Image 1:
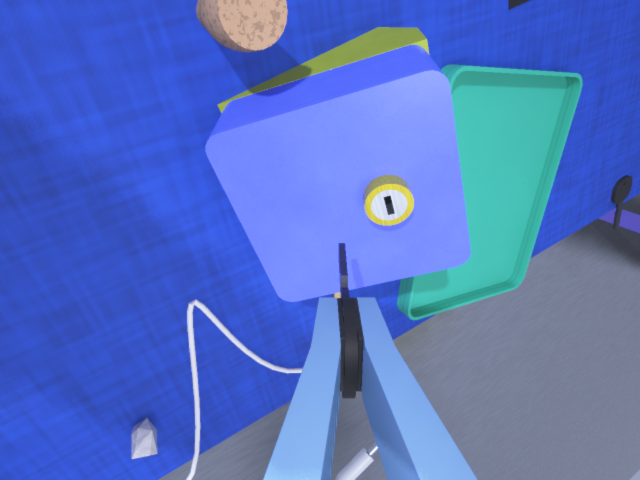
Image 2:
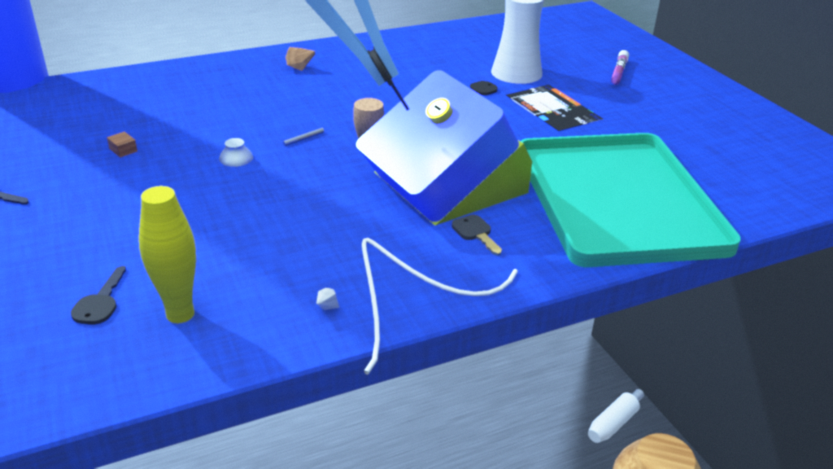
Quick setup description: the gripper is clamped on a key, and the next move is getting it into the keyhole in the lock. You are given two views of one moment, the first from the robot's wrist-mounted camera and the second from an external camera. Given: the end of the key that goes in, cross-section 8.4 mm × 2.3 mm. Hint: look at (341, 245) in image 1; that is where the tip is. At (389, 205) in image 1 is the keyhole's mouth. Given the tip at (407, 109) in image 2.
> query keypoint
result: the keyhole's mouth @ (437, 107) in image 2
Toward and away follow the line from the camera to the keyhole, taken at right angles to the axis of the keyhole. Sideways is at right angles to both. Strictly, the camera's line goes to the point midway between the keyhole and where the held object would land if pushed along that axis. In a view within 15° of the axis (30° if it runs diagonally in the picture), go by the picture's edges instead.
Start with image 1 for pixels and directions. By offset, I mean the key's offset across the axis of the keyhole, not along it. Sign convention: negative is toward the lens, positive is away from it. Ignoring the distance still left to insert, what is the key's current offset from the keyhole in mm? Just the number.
2.4

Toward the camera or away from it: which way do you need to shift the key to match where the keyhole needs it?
Toward
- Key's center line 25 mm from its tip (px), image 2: (394, 87)
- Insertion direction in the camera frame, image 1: [0.00, -0.60, 0.80]
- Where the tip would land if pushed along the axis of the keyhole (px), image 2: (418, 125)
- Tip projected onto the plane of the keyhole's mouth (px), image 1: (340, 217)

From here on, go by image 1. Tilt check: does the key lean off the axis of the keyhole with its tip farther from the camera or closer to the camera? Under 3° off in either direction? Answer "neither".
neither

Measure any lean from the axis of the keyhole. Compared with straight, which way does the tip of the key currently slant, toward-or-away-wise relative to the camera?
Toward the camera
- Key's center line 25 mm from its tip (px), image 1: (344, 294)

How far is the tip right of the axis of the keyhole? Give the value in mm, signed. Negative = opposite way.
-20.1

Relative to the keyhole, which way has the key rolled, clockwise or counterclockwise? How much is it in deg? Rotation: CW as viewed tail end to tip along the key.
17.2° clockwise
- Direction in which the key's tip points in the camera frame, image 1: [0.00, -0.62, 0.78]

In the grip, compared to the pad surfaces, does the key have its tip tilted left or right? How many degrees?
0.0°
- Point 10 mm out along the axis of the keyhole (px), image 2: (432, 99)

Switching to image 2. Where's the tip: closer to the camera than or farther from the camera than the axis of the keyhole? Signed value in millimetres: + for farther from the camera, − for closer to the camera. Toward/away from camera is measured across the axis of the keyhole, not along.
-5.0

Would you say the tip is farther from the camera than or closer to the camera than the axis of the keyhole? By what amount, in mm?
5.0 mm closer

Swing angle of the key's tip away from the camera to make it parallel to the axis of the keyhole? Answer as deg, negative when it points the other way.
-2.0

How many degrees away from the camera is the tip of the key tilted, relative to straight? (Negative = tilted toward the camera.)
2.0°
